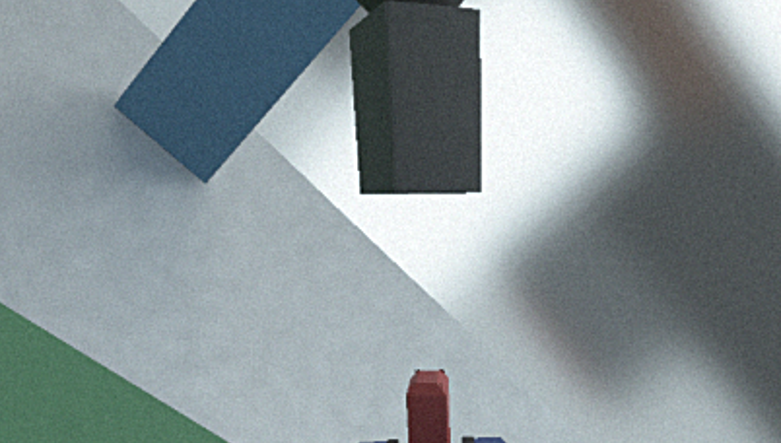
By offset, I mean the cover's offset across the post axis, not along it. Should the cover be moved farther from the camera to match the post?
Yes

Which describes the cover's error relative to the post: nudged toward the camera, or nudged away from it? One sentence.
It's nudged toward the camera.

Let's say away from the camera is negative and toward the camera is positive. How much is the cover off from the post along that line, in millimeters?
+4 mm
